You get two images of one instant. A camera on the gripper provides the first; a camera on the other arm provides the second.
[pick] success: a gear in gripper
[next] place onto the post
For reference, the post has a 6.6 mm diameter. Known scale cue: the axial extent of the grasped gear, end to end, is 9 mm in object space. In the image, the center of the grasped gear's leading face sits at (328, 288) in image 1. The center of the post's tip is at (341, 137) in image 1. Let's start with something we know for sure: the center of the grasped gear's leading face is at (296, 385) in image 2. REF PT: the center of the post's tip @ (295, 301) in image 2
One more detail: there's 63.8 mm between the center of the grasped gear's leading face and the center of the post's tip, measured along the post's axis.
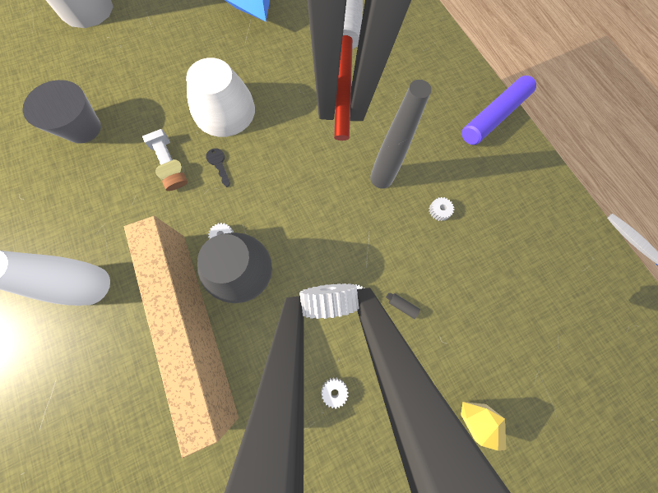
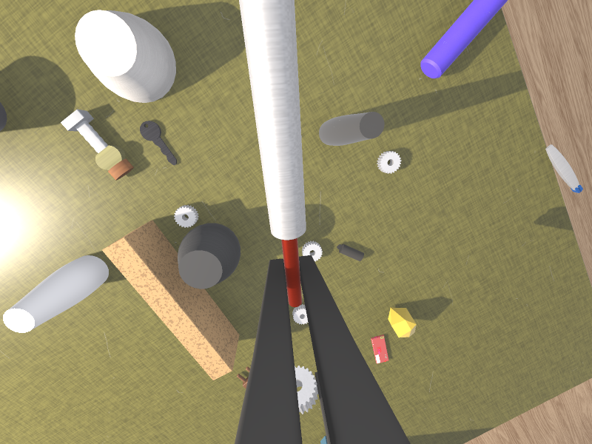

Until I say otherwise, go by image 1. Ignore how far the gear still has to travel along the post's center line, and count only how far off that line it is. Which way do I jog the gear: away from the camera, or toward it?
away

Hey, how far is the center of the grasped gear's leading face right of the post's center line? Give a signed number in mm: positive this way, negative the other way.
-3.6

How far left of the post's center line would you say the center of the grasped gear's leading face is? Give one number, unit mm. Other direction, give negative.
3.6

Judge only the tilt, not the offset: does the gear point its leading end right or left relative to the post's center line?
left
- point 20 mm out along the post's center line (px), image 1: (340, 184)
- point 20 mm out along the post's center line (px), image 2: (297, 327)
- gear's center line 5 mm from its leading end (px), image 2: (298, 389)
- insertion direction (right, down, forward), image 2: [-0.06, -0.84, -0.54]
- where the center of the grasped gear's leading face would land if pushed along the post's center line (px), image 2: (288, 314)
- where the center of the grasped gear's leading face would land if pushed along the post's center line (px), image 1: (333, 131)
